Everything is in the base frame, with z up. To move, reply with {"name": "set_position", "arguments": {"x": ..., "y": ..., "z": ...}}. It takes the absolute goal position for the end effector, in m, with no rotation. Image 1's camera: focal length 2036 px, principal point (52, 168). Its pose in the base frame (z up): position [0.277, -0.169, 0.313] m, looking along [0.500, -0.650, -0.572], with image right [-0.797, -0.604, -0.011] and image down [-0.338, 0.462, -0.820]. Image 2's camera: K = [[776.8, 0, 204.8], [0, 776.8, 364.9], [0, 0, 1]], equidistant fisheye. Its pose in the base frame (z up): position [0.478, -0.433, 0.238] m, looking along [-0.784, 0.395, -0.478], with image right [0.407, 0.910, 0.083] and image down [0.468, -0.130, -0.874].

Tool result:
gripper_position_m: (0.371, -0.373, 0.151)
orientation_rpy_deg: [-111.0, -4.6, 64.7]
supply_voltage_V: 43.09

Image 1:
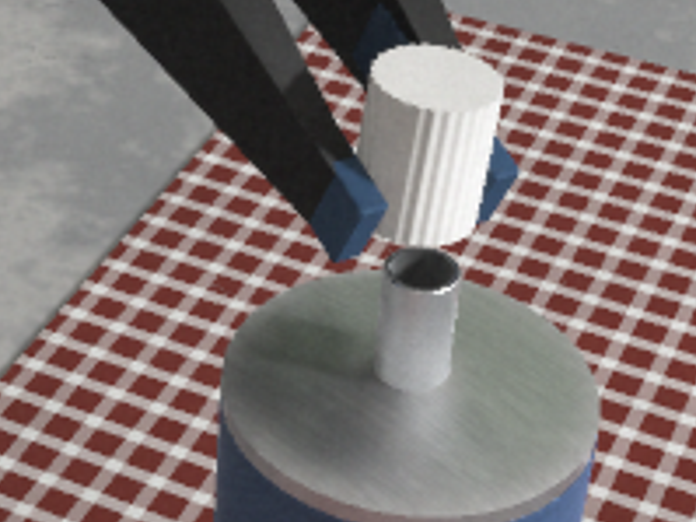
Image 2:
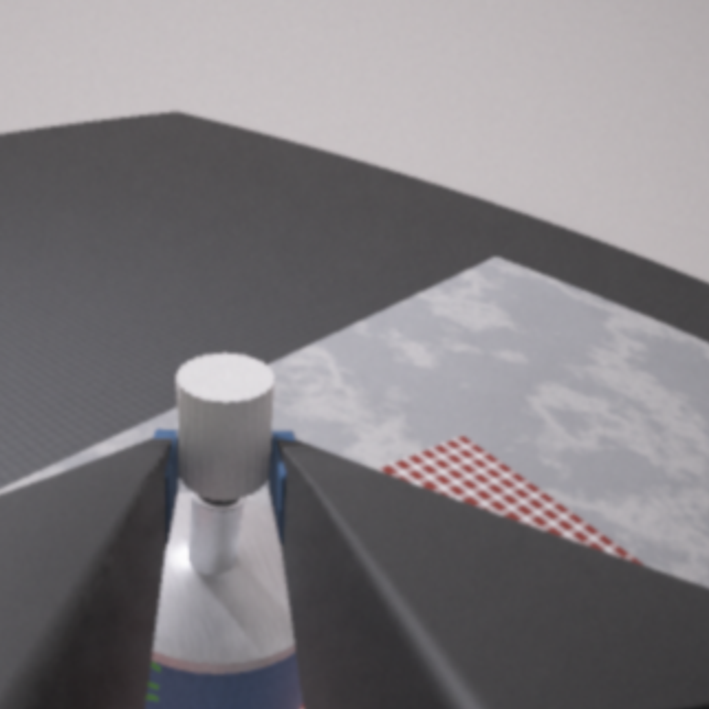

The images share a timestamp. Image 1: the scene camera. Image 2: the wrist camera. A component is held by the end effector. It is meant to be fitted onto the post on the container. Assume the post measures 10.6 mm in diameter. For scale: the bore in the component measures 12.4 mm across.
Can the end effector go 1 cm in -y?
{"name": "set_position", "arguments": {"x": 0.371, "y": -0.383, "z": 0.151}}
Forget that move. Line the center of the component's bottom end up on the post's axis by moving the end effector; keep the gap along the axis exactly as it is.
{"name": "set_position", "arguments": {"x": 0.368, "y": -0.372, "z": 0.151}}
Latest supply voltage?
43.09 V
